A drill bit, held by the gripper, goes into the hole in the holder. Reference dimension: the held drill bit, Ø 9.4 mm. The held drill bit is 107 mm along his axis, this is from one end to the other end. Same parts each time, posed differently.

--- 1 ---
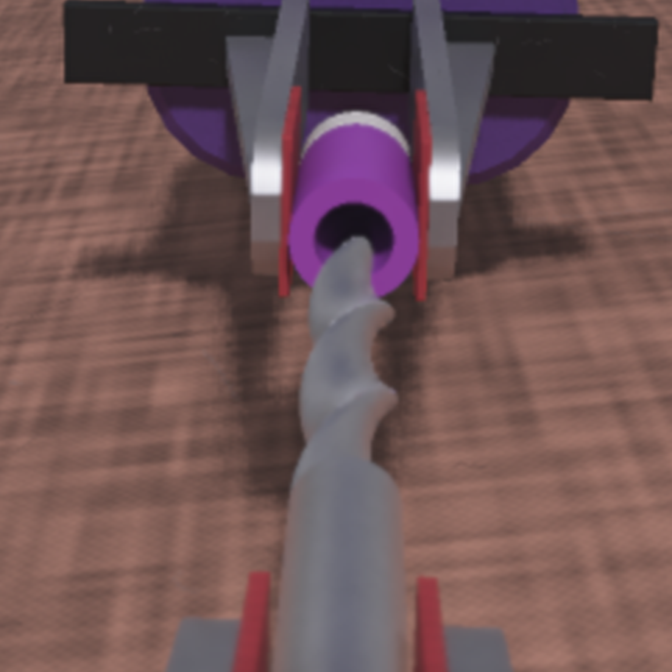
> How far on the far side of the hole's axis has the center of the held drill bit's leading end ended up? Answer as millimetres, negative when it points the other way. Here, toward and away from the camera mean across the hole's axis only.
0
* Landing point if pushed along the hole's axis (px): (353, 240)

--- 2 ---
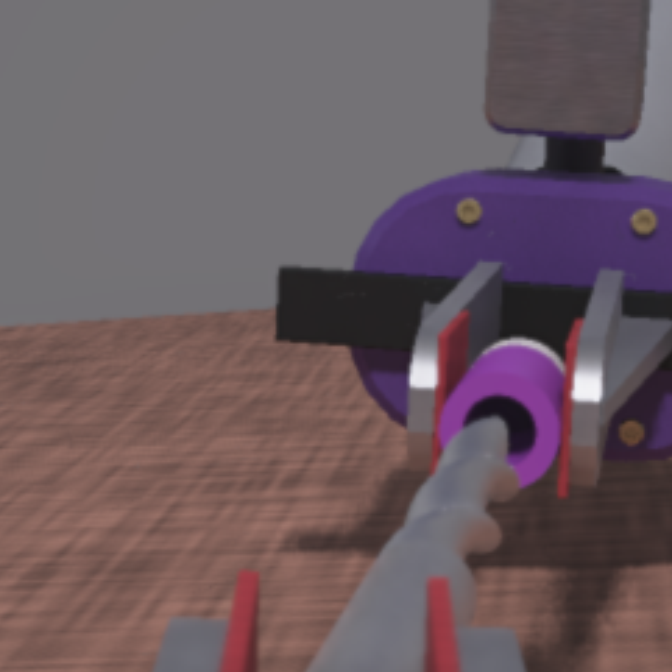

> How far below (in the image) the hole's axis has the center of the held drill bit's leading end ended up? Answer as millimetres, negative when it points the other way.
-2
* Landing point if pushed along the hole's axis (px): (507, 415)

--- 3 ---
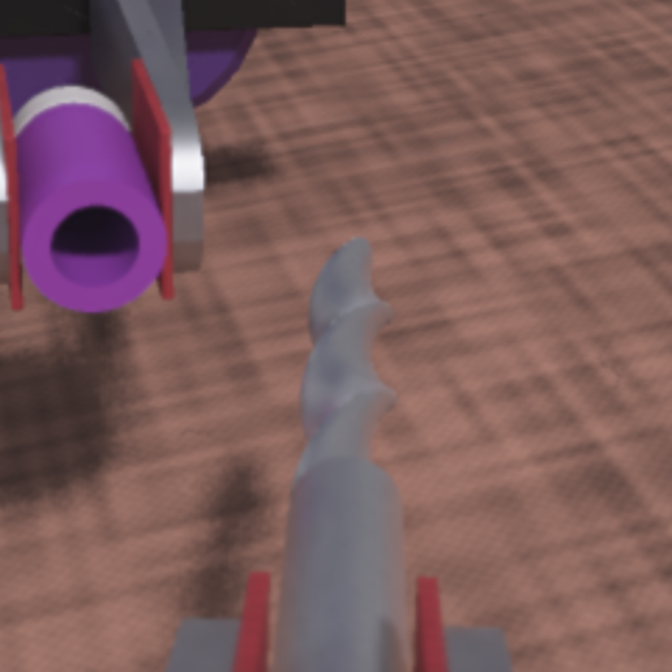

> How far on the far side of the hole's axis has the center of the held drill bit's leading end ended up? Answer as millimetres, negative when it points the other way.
15
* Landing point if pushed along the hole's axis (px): (350, 270)

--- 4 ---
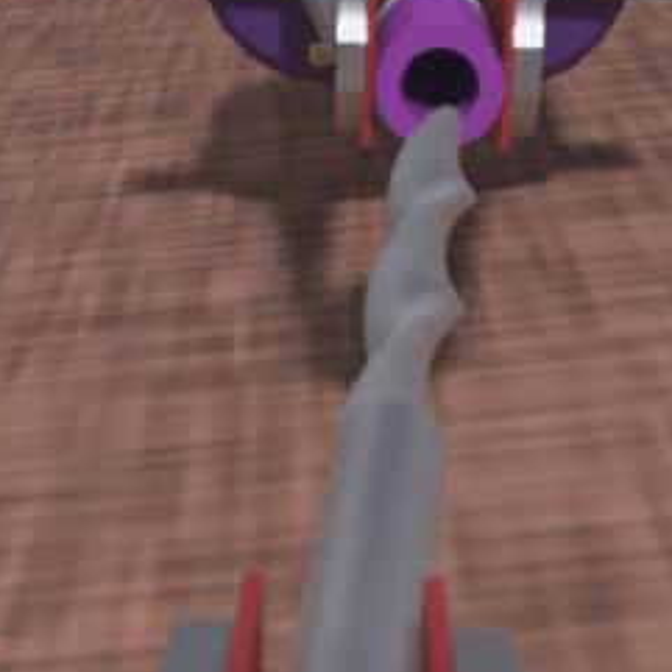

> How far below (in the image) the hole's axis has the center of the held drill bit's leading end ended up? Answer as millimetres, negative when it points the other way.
1
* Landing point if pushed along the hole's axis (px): (433, 98)

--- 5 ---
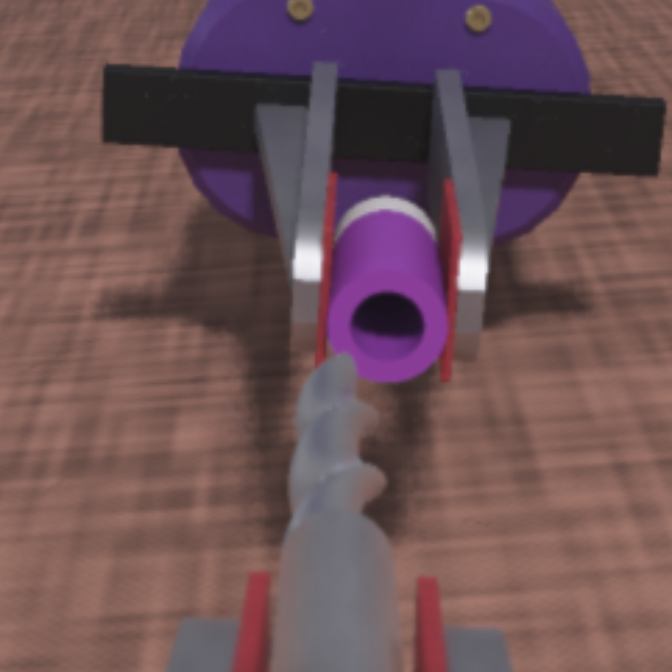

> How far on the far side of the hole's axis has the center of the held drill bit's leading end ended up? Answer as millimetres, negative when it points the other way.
-2
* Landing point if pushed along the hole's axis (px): (341, 312)

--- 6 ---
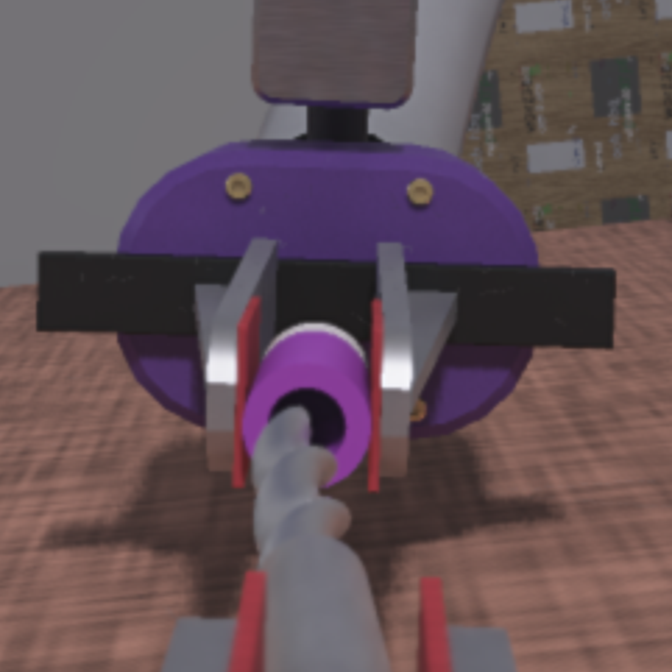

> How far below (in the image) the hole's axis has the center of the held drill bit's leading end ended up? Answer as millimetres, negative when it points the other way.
0
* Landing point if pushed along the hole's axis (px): (294, 424)

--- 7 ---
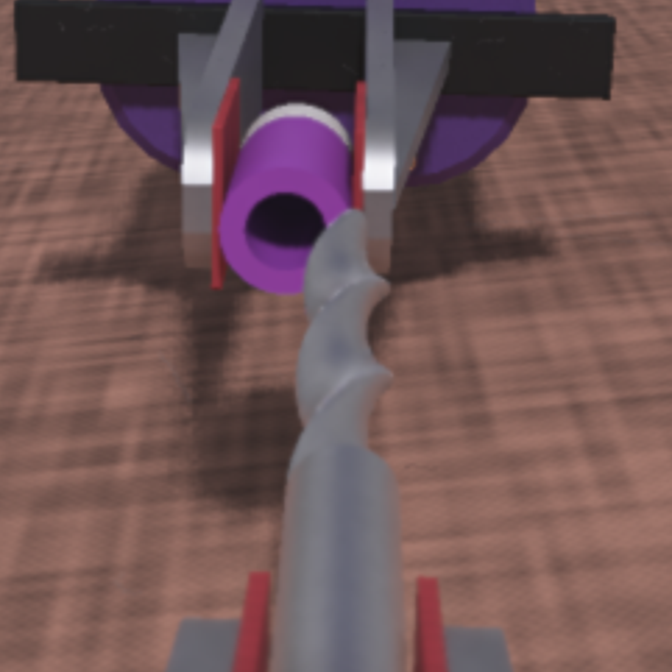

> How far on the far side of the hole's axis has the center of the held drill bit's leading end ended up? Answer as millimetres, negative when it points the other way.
-2
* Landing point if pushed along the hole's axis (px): (348, 222)

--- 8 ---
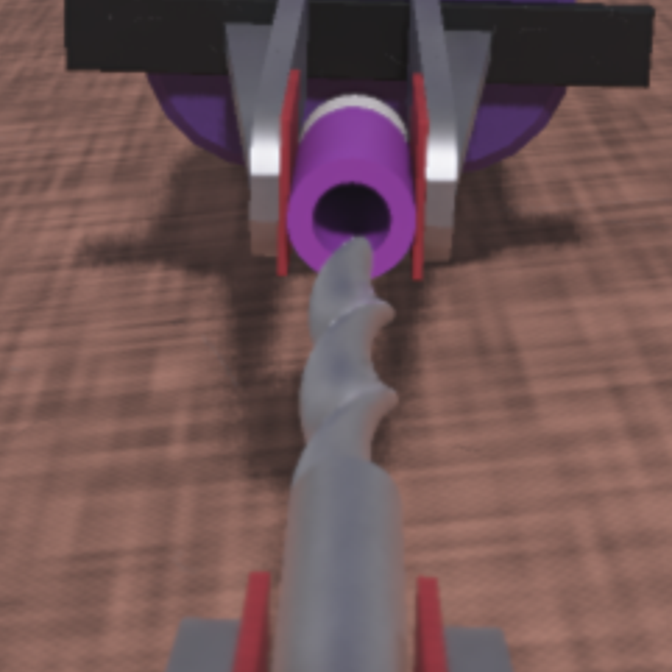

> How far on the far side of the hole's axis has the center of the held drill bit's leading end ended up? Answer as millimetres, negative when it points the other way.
2
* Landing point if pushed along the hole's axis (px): (354, 232)
